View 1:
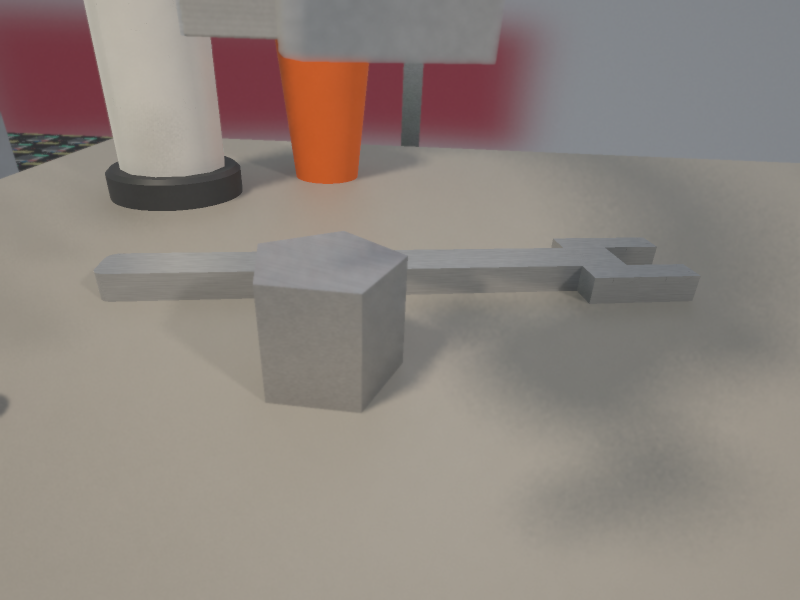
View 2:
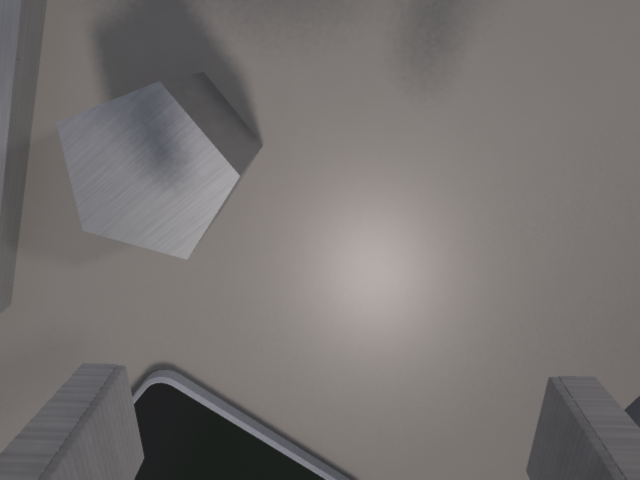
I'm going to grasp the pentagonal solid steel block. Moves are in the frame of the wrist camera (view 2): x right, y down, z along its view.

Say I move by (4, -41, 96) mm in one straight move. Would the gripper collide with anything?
Yes.
